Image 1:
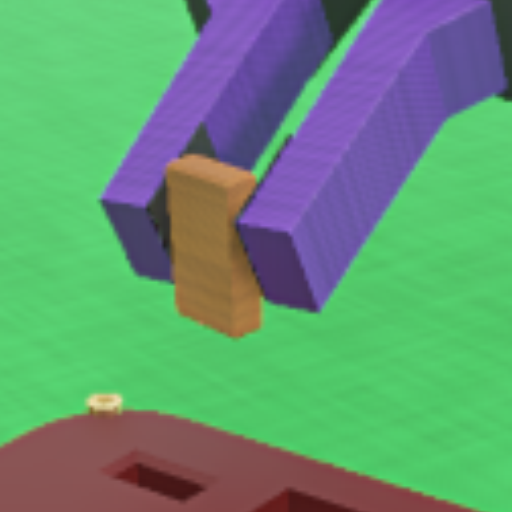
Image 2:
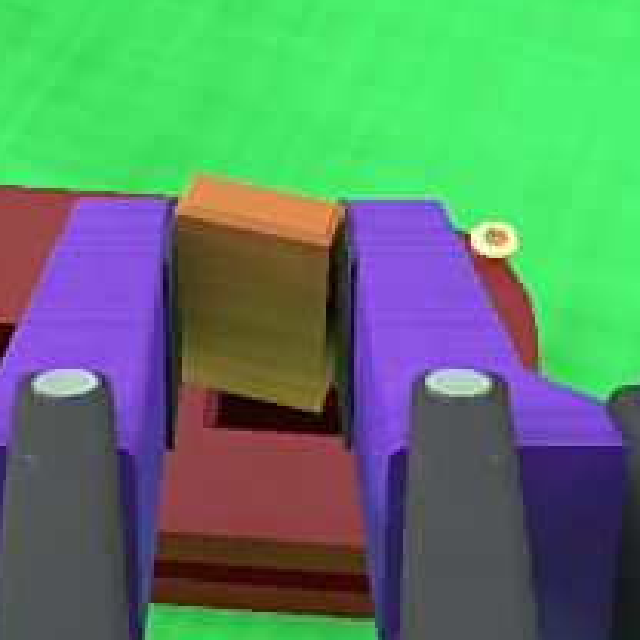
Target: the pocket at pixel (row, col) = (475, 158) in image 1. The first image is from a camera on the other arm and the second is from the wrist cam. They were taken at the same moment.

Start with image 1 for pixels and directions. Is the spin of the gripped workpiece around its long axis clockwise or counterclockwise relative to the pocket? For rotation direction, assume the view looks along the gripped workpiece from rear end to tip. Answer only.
Clockwise
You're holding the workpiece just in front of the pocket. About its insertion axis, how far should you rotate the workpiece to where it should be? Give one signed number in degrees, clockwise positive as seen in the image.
-12°
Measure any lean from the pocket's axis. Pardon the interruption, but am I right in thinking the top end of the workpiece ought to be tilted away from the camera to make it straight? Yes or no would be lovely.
Yes
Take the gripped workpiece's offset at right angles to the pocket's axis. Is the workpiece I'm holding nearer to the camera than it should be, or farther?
It's farther than it should be.
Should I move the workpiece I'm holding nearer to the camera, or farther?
I should move it nearer.
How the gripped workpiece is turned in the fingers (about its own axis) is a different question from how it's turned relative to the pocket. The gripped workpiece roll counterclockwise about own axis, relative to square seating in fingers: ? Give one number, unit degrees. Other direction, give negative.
-17
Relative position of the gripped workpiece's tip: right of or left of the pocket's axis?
Right
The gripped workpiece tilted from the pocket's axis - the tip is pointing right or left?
Right
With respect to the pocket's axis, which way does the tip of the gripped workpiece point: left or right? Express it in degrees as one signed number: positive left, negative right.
-2
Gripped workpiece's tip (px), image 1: (219, 323)
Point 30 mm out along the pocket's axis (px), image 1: (149, 305)
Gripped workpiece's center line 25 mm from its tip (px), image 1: (209, 173)
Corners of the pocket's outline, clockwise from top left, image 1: (108, 470), (136, 454), (209, 479), (182, 496)
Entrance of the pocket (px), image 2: (285, 399)
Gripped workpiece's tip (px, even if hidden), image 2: (257, 380)
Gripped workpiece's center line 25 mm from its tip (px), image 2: (260, 211)
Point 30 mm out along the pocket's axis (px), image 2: (290, 231)
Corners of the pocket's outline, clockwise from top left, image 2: (221, 371), (354, 380), (351, 428), (215, 418)
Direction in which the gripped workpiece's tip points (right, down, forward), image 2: [-0.01, 0.68, 0.73]
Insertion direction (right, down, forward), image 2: [0.00, 0.65, 0.76]
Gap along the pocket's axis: 22.4 mm
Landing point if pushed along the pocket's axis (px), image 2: (257, 499)
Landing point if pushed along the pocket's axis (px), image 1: (222, 446)
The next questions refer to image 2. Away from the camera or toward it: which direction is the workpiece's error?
Toward the camera.
